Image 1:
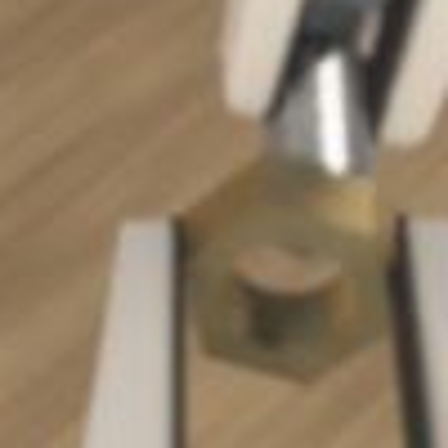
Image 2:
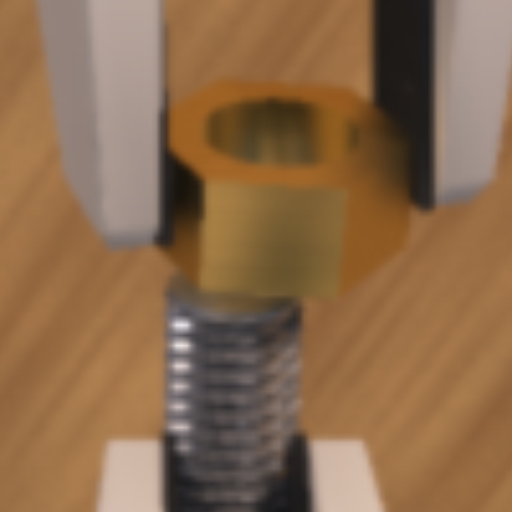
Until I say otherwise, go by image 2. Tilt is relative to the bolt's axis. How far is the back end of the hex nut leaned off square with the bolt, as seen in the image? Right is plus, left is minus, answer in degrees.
2°

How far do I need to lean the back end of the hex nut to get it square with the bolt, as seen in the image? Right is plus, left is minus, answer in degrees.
-2°

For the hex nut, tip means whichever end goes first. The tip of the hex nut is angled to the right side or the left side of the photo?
It is angled to the left side.

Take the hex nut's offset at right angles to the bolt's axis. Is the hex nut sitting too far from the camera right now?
Yes

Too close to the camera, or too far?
Too far.

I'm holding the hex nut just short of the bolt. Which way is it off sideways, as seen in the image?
Right.
